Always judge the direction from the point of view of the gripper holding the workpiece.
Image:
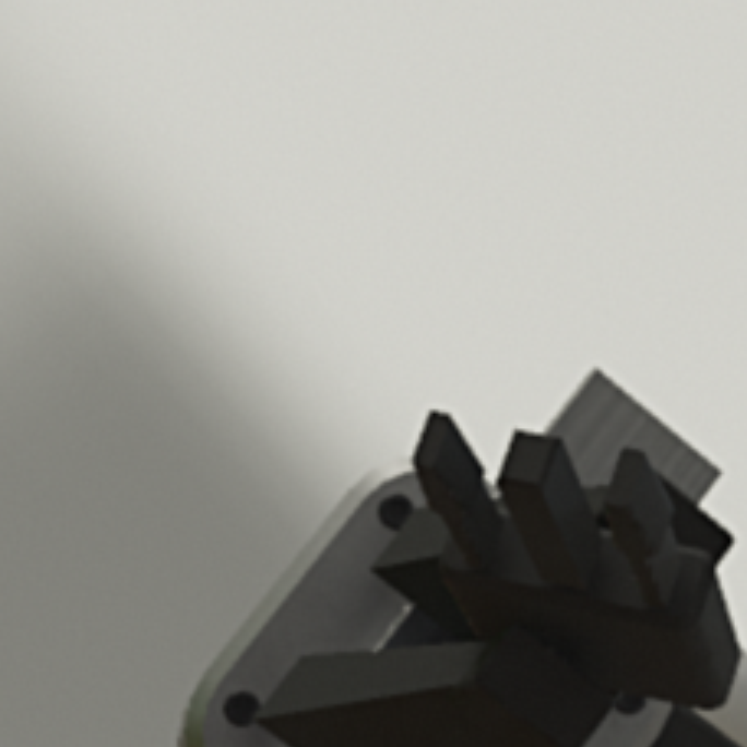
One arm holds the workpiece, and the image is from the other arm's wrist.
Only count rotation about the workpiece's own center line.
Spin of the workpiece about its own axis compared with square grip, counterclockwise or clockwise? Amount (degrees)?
Clockwise, 19 degrees
